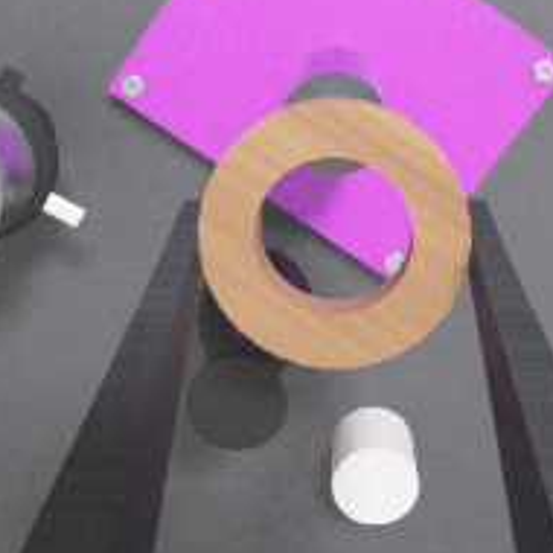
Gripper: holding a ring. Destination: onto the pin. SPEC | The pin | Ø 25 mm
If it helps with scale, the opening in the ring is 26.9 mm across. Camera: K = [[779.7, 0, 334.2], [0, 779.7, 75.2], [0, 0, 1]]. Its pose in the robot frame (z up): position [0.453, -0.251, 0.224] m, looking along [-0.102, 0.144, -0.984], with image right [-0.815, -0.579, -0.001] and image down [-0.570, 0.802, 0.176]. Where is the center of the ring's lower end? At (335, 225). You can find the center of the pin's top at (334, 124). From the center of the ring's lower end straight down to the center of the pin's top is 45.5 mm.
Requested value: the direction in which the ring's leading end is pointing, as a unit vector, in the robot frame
[-0.10, 0.07, -0.99]
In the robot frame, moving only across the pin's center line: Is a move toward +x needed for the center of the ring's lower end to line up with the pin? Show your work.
Move to the right ≈ -0.3 mm, along [-0.82, -0.58, 0.00]
Move toward the bottom of the picture ≈ -7.2 mm, along [-0.58, 0.82, 0.00]
x: -0.3 × -0.82 + -7.2 × -0.58 = 4.4 mm
=> Yes
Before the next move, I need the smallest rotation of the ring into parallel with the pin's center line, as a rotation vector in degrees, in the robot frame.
[-4, -5, 0]
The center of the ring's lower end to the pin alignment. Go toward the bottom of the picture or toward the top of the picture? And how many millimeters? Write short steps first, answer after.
Leading end at (335, 225), pin at (334, 124)
Gap along the axis ≈ 45.5 mm
Pushed straight on, it lands at (335, 154)
Its miss has a component of 30.0 px toward the bottom of the picture
Scale that way ≈ 4.17 px/mm
Offset = 30.0 / 4.17 = 7.2 mm
=> 7.2 mm up
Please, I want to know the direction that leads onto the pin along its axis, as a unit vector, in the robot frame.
[0.00, 0.00, -1.00]
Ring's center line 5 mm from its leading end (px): (334, 233)
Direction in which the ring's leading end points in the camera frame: [0.04, -0.07, 1.00]
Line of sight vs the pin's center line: 14°
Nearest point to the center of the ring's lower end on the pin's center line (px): (333, 186)
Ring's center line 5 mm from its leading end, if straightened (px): (335, 236)
